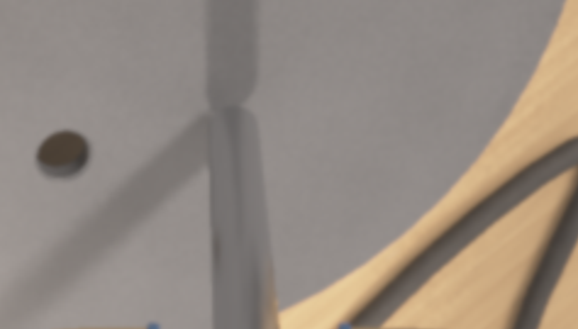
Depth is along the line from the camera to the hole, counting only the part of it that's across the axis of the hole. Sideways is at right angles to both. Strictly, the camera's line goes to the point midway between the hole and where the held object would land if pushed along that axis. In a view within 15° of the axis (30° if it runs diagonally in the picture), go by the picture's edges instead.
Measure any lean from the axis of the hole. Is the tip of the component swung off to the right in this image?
Yes.
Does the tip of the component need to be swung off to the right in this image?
No.
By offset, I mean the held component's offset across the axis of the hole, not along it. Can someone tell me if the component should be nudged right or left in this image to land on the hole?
It should be nudged left.
